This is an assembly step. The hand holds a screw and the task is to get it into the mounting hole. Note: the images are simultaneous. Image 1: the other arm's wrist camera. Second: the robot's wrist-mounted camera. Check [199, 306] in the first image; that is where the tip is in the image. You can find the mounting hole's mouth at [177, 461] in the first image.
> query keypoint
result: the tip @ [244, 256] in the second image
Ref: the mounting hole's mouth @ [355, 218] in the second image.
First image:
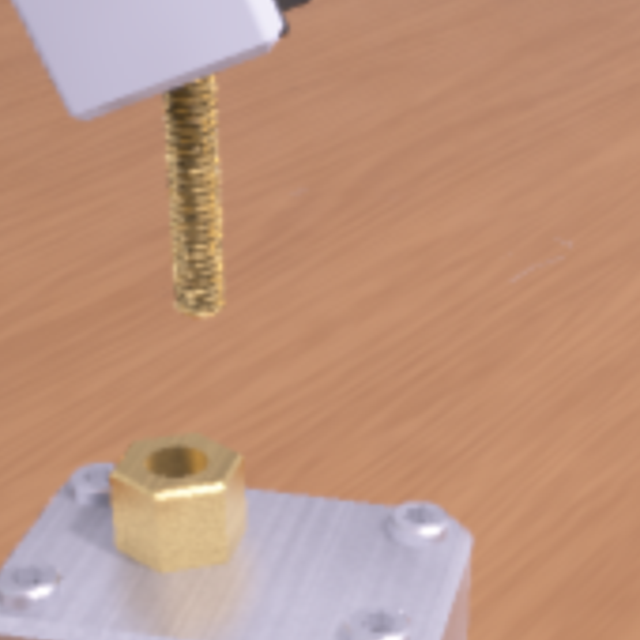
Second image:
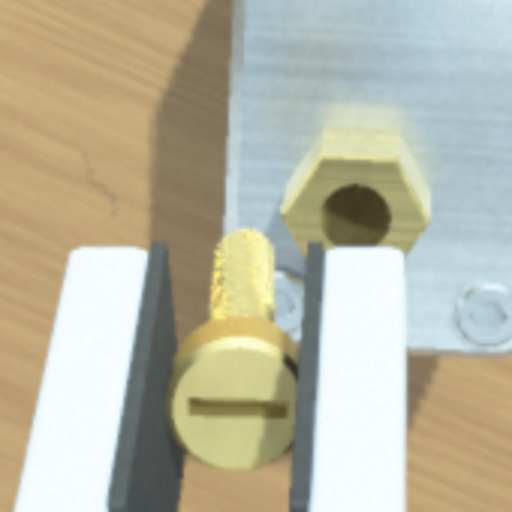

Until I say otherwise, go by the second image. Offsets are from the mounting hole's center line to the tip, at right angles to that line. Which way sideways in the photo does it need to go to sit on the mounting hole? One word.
right
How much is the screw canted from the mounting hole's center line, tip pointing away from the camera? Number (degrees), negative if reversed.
+2
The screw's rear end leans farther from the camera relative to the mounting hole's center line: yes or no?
no
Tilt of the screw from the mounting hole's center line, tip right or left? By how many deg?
left, 4 degrees
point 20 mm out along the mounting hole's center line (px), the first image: [164, 272]
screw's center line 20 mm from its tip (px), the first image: [190, 111]
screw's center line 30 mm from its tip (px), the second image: [238, 388]
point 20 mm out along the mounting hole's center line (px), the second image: [347, 295]
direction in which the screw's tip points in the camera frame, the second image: [-0.08, -0.20, 0.98]
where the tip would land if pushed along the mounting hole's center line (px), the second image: [257, 209]
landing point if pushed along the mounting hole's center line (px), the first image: [206, 421]
